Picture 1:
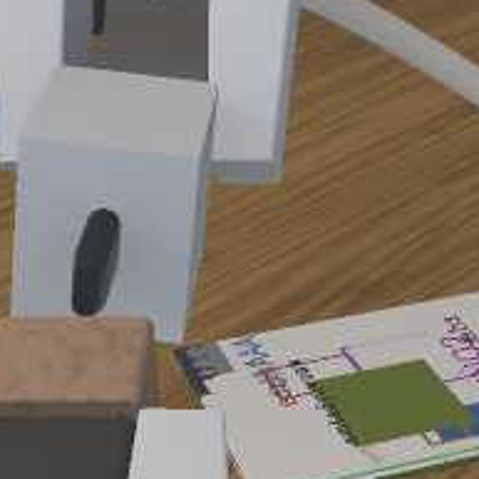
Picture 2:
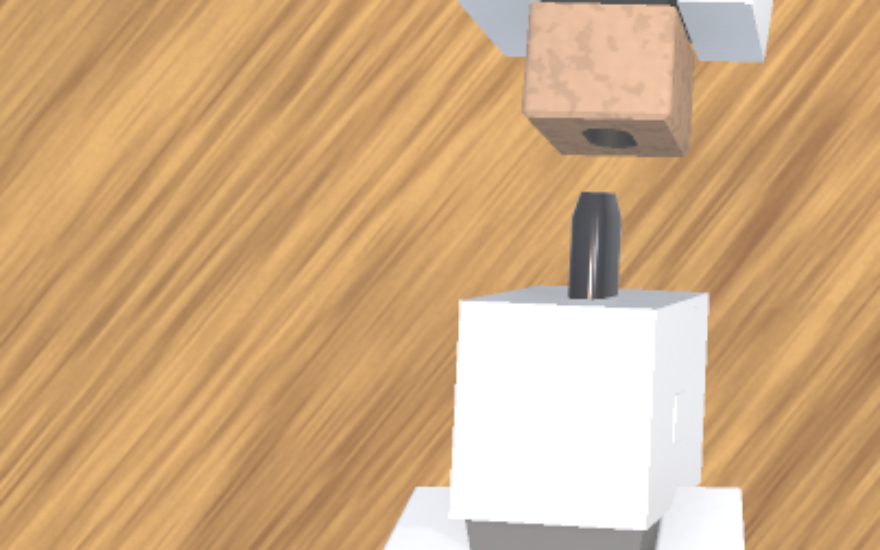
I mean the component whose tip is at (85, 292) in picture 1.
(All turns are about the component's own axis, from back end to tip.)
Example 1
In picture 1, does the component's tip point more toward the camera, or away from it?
toward
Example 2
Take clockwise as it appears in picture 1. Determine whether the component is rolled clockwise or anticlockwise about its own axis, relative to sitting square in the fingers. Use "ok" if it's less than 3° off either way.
clockwise
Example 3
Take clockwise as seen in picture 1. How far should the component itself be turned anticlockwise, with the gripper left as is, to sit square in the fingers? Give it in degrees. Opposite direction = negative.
7
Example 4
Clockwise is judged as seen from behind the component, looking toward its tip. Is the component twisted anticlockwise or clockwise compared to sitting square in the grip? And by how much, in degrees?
7° anticlockwise
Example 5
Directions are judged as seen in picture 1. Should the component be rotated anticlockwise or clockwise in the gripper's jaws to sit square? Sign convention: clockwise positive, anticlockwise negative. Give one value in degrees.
-7
